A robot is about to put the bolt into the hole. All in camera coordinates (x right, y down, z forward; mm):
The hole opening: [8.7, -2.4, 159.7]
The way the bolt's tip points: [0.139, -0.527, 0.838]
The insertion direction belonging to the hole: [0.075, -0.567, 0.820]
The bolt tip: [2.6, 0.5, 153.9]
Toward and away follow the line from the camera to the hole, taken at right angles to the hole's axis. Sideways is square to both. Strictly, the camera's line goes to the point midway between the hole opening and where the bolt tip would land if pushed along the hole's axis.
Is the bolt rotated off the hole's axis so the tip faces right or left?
Right

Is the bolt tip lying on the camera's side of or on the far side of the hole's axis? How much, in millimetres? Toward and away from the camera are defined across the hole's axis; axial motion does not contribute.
Camera's side, 0.6 mm

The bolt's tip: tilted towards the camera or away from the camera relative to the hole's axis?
Away

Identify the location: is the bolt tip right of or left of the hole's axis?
Left
